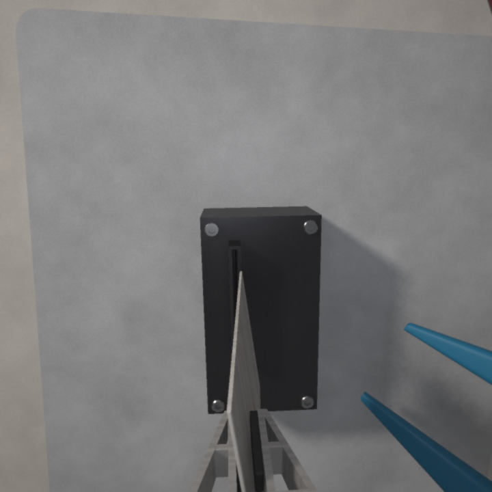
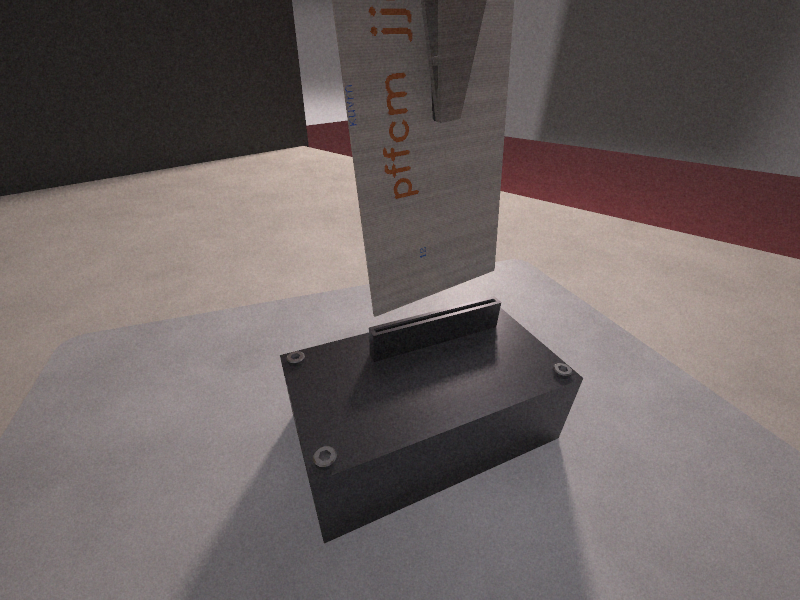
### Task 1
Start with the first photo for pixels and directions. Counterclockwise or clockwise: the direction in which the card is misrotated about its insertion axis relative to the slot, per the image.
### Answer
counterclockwise

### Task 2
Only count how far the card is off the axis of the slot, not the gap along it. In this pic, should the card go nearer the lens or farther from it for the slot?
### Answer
Nearer

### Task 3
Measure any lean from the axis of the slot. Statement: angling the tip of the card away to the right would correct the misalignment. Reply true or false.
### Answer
false

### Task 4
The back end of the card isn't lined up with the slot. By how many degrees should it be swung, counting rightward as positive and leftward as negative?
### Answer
+4°

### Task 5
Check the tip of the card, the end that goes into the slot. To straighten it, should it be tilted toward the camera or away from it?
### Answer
Away from it

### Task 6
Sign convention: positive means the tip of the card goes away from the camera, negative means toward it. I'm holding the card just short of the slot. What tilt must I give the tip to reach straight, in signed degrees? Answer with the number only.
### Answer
4

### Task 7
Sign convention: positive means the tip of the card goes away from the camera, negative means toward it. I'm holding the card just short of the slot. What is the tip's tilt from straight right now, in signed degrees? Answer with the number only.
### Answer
-4

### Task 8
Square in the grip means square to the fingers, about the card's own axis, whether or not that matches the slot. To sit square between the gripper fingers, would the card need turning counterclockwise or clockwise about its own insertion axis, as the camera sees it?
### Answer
Clockwise

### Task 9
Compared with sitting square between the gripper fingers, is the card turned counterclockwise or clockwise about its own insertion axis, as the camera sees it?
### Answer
Counterclockwise

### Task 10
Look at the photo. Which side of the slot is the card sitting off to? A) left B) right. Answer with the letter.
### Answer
B

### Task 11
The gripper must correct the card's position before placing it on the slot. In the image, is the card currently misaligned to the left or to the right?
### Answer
To the right

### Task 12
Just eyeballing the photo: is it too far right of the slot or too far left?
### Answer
It's too far right.
